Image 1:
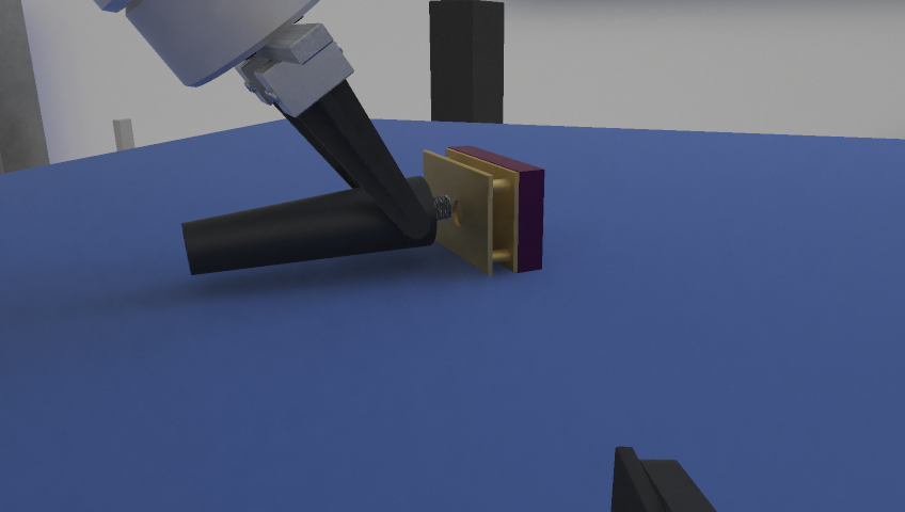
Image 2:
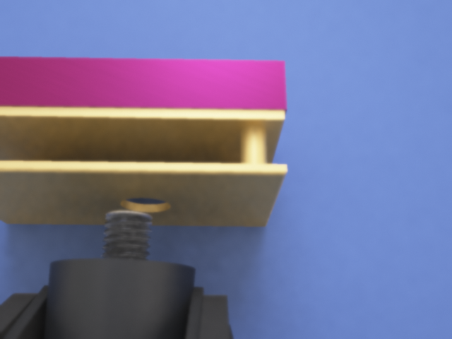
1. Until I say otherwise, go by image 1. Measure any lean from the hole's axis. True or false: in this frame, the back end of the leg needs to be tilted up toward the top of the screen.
True

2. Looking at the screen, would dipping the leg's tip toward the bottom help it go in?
Yes

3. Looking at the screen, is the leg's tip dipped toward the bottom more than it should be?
No

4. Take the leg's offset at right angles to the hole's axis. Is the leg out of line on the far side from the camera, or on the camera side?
On the far side from the camera, 2.1 mm.

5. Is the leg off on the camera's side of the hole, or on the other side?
the other side

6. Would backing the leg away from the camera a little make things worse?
Yes

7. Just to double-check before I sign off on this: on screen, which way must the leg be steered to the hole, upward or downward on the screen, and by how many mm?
Downward, 3.3 mm

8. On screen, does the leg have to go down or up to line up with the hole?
Down

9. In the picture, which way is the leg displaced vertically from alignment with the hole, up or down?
Up
